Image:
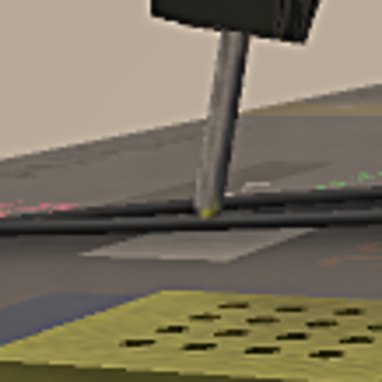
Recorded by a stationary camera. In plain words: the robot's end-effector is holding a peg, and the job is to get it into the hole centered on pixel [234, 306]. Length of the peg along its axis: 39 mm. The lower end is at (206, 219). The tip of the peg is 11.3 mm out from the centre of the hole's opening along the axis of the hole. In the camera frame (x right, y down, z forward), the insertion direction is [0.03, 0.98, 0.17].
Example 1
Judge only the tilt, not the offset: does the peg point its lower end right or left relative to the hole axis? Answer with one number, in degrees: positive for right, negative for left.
-11
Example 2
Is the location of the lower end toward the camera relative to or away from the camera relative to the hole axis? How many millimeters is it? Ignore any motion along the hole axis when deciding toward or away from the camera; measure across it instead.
Unclear from this view: somewhere between 2.0 mm toward and 10.0 mm away. A closer look or another angle would help.
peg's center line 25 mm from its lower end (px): (234, 40)
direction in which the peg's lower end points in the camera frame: [-0.16, 0.98, 0.08]
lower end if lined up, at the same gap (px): (230, 224)
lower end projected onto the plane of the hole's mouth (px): (209, 299)
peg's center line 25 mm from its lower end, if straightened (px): (198, 38)
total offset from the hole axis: 7.0 mm
